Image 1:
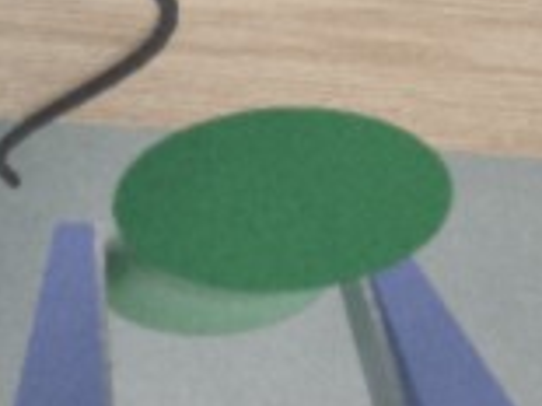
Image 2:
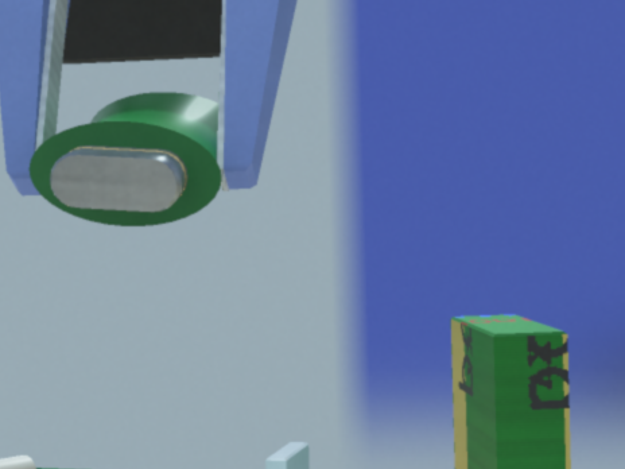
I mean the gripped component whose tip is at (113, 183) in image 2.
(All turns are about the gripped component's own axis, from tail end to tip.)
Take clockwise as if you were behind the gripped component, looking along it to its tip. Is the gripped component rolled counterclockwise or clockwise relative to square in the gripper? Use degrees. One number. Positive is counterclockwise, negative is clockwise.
+5

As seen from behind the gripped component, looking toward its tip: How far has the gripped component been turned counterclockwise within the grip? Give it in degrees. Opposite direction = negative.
+5
